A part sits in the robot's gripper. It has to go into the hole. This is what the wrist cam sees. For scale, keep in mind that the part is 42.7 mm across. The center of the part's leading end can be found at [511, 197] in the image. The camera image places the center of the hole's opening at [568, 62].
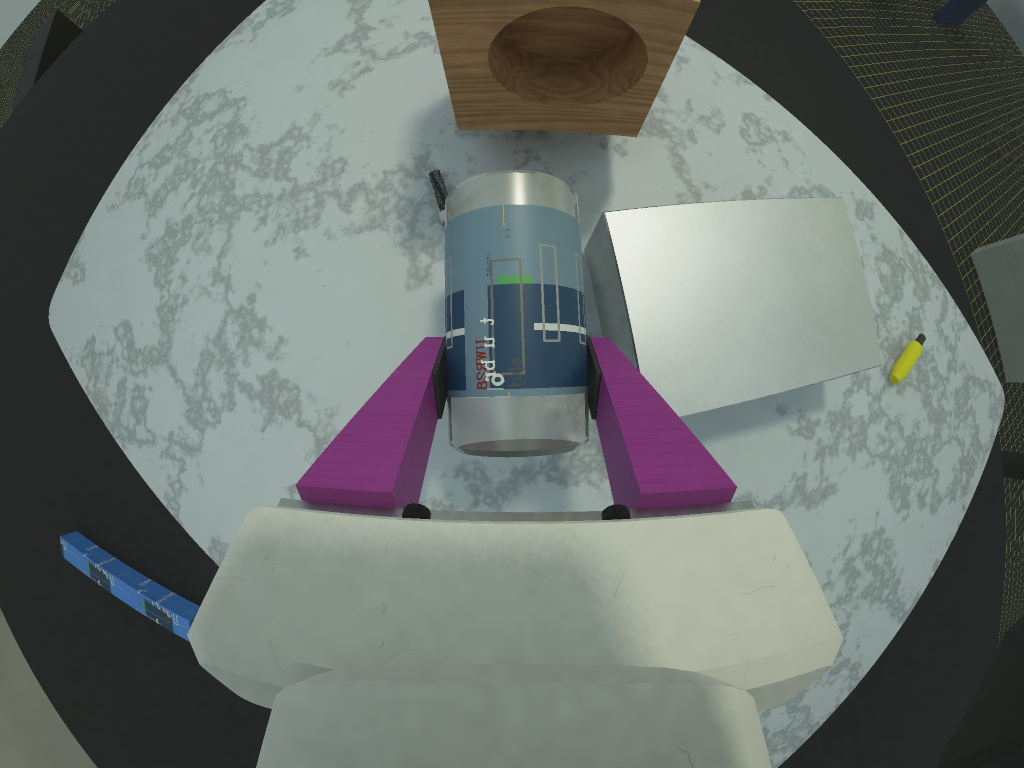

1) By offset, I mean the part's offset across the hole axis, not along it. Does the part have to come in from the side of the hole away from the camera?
Yes

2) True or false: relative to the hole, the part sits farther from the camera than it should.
True

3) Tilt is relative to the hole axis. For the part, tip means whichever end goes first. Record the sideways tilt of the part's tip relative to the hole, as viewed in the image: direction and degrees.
Left, 3°

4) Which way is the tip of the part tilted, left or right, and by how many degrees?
Left, 3 degrees

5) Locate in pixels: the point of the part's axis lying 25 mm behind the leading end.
[513, 269]

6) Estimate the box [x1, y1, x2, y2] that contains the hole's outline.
[488, 6, 647, 106]

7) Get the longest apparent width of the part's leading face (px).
119

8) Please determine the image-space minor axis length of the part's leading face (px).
48

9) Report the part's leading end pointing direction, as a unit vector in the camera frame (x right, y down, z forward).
[-0.03, -1.00, 0.03]

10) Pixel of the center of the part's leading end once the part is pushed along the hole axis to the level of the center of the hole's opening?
[513, 98]

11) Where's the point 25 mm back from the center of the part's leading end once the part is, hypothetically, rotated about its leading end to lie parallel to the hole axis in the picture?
[509, 269]

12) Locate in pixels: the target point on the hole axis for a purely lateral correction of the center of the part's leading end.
[572, 167]

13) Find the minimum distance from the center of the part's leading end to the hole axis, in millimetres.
27.8
